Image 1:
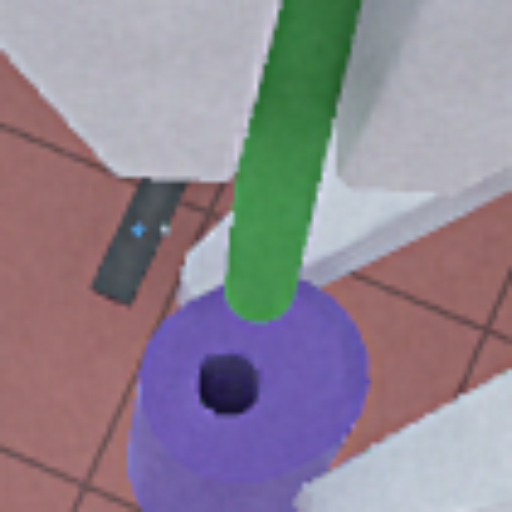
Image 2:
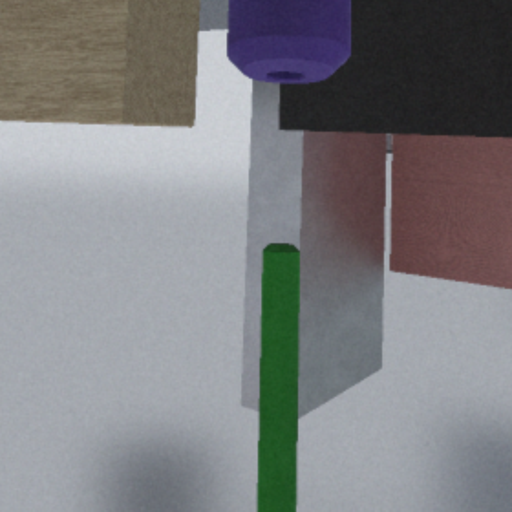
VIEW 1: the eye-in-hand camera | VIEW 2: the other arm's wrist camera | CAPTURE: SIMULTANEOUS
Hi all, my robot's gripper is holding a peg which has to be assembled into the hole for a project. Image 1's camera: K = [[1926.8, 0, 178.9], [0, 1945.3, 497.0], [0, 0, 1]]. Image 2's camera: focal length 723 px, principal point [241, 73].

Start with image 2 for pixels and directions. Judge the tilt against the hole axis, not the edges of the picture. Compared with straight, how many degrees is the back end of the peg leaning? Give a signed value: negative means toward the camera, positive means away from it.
+4°
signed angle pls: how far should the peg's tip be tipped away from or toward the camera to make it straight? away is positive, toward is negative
+4°
